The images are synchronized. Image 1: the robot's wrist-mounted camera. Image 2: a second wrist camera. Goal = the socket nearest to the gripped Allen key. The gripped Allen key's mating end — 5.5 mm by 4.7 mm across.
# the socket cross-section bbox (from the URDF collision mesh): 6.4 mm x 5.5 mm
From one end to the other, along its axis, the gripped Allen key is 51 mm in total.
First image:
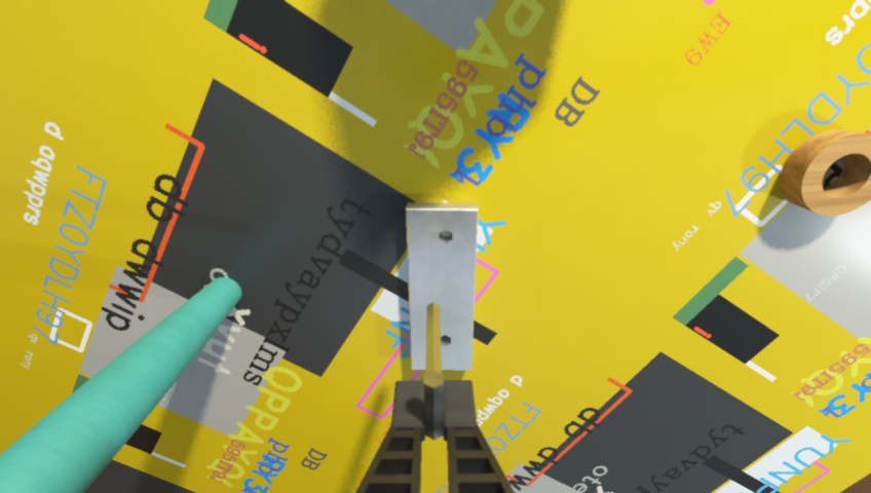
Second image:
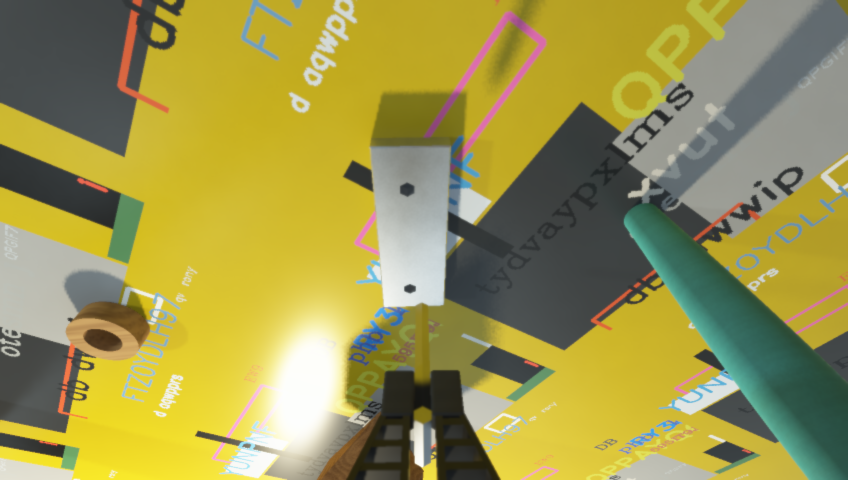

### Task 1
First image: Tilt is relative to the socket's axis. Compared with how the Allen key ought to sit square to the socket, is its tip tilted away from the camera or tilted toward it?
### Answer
Toward it

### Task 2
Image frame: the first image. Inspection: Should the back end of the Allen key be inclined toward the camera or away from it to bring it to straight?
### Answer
The back end should be inclined 7° toward the camera.

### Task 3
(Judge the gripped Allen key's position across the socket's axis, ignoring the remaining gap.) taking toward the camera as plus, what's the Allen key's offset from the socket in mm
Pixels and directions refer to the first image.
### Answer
-16.9 mm

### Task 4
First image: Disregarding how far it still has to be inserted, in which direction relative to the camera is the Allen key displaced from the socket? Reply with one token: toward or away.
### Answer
away

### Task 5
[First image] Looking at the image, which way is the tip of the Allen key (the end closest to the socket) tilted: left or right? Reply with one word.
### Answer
left

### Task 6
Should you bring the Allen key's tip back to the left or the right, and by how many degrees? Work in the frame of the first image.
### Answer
The right, 2°

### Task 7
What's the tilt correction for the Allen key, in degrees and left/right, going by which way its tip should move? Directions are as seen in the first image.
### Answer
2° right

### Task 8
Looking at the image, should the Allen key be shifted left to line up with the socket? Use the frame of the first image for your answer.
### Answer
No
